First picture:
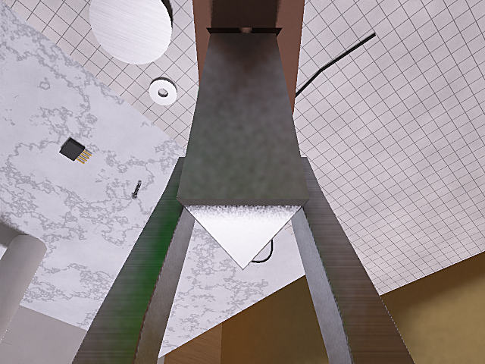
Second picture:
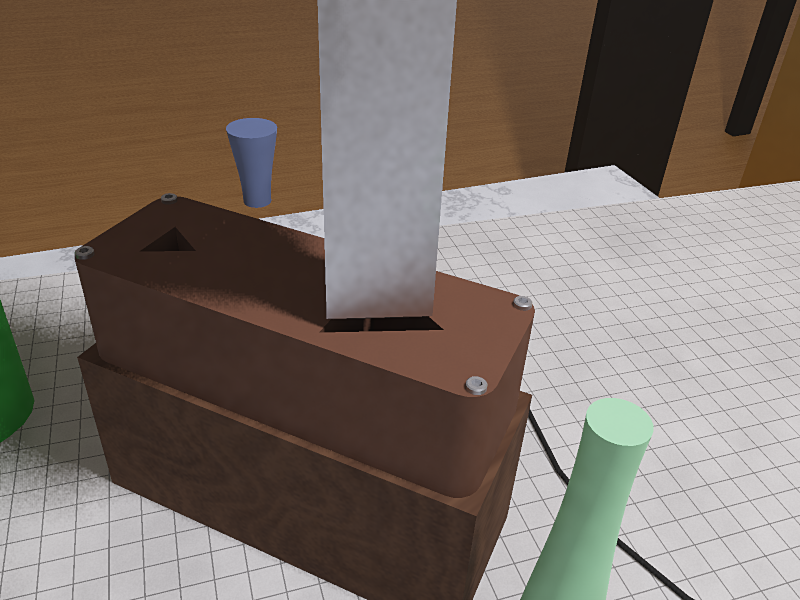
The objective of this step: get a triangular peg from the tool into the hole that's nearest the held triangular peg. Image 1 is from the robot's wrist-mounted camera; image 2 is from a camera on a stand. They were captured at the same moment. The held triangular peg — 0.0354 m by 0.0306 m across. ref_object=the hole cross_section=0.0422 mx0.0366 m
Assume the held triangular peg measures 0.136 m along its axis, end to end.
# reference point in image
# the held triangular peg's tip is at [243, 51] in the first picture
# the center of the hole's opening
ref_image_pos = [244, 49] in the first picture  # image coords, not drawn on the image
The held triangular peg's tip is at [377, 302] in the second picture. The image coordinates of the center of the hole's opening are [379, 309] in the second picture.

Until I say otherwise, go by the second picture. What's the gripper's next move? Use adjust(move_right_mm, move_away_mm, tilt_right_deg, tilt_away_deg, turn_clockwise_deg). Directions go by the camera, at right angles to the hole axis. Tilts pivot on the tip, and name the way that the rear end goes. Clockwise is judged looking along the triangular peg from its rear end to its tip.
adjust(0.7, 0.4, 1, 0, 0)

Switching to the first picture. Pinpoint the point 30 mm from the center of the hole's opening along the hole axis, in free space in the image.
[244, 71]

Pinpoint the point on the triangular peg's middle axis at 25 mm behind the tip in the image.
[243, 69]

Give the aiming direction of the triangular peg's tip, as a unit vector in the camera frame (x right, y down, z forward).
[0.00, -0.64, 0.77]

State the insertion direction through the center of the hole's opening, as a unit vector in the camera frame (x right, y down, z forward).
[0.00, -0.65, 0.76]

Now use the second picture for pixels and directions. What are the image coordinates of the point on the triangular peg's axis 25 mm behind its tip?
[379, 240]

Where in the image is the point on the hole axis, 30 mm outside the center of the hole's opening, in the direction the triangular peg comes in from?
[382, 235]

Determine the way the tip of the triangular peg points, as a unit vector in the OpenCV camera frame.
[-0.04, 0.81, 0.58]

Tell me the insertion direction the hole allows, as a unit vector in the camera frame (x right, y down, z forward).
[-0.05, 0.81, 0.59]

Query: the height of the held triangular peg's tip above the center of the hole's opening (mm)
3 mm

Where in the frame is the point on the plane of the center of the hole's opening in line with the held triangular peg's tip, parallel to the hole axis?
[377, 309]

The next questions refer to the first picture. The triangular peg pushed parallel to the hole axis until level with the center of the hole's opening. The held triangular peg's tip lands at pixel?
[243, 48]

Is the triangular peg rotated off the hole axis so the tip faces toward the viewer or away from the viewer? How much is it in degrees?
away, 1°

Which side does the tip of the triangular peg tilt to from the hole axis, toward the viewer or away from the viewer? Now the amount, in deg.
away, 1°
